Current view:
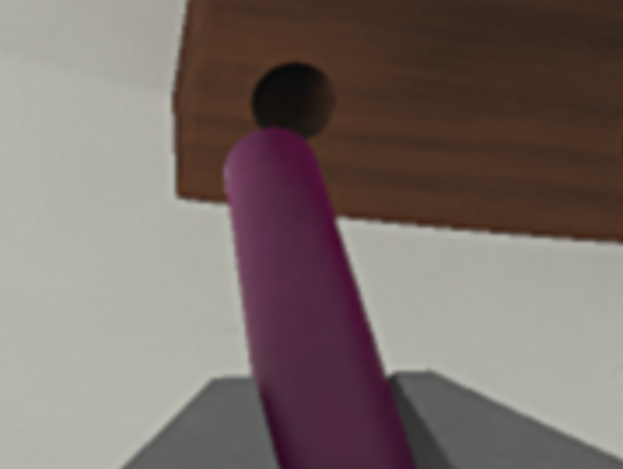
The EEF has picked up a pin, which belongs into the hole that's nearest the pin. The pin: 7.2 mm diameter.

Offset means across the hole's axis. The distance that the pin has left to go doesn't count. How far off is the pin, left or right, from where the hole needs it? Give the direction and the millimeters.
3.3 mm left
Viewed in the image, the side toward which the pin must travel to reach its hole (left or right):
Right
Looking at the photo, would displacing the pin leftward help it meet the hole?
No
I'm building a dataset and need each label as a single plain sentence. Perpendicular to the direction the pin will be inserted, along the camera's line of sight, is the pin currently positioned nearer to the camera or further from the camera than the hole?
It is positioned nearer to the camera.
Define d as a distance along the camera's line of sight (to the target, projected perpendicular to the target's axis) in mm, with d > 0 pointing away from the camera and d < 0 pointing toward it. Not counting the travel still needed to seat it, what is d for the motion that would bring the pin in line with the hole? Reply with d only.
1.3
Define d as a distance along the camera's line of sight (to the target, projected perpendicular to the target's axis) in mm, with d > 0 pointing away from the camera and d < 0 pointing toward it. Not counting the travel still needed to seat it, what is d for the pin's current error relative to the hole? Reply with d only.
-1.3
